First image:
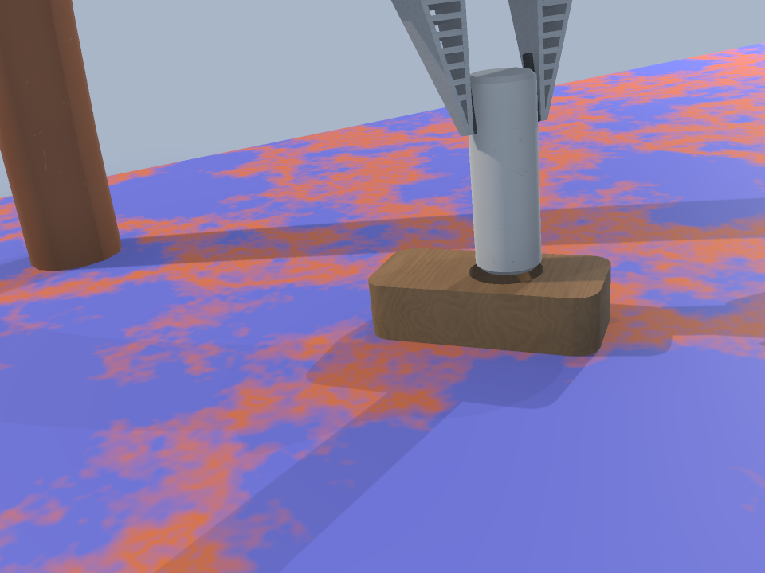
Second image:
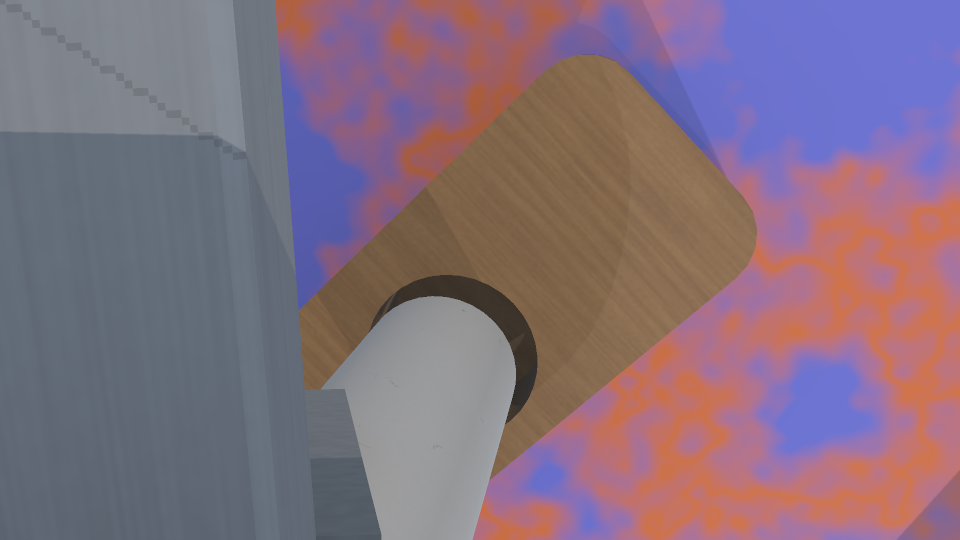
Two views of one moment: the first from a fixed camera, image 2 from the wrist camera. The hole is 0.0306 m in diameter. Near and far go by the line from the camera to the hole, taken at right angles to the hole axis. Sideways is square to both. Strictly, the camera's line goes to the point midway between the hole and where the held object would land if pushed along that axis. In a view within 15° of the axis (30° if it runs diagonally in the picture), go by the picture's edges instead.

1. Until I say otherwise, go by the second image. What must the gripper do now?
It's lined up and straight, so slide it straight in.
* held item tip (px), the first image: (508, 264)
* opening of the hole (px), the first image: (505, 270)
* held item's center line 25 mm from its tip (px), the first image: (506, 206)
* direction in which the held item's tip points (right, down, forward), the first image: [0.10, 0.92, 0.38]
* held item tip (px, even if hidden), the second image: (440, 367)
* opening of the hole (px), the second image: (450, 359)
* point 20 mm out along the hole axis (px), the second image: (428, 403)
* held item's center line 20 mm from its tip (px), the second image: (416, 413)
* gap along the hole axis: 3 mm
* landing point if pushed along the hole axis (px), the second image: (443, 362)
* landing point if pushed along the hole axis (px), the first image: (508, 270)
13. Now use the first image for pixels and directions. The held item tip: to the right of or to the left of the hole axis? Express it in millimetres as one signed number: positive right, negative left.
1
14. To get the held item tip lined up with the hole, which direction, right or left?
left
